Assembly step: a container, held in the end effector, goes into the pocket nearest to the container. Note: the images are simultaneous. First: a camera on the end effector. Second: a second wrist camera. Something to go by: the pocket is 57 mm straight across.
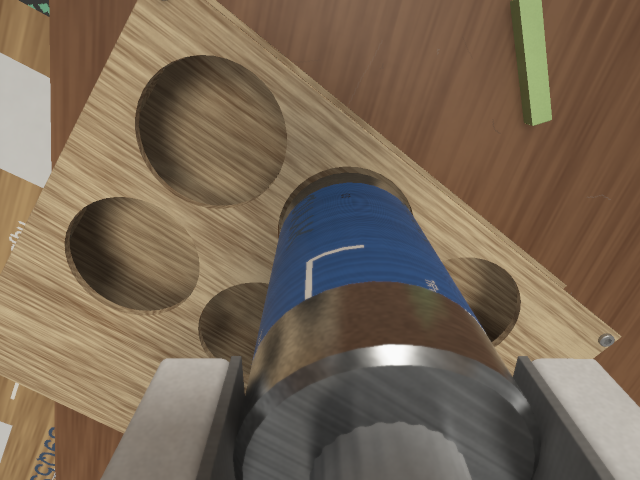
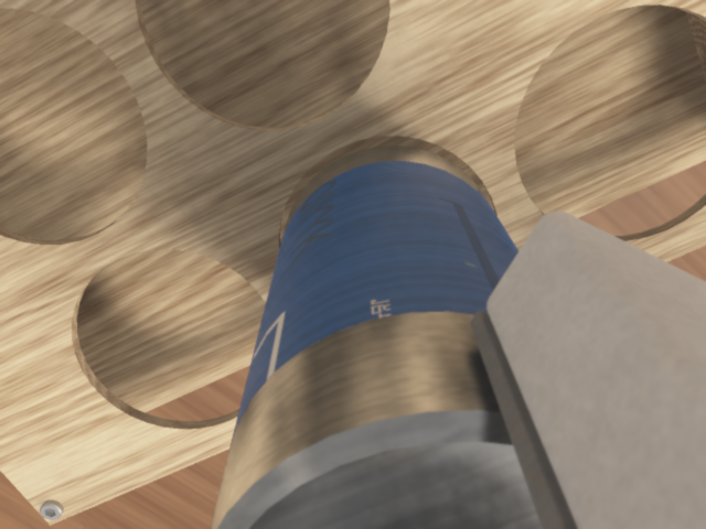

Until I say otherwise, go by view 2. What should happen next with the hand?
It's lined up and straight, so guide it straight in.
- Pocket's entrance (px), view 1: [346, 233]
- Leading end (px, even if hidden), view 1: [346, 235]
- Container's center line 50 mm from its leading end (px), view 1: [357, 300]
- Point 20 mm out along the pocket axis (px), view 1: [349, 255]
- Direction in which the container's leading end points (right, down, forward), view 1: [-0.01, -0.40, 0.91]
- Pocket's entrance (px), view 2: [389, 245]
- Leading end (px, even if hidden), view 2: [389, 247]
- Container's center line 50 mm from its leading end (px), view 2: [405, 350]
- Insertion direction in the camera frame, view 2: [0.00, -0.39, 0.92]
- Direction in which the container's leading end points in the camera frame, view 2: [-0.01, -0.40, 0.91]
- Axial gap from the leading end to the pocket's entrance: 1.7 mm
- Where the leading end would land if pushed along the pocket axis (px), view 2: [389, 245]
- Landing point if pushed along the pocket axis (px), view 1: [346, 233]
